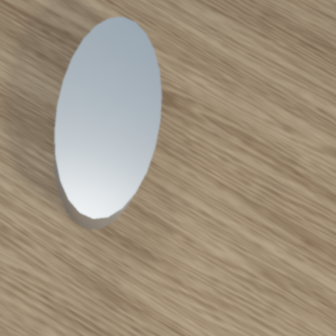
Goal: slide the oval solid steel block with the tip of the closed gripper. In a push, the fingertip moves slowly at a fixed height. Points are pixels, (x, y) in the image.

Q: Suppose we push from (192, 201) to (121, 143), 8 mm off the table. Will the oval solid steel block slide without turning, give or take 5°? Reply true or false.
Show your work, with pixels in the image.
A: In the image, it goes mostly left.
The center of mass is at (105, 123). Projected to the push's height, it's at (104, 128).
The push's line passes through the center of mass.
Pushing left, through the center of mass, slides it with almost no turn.
Answer: true
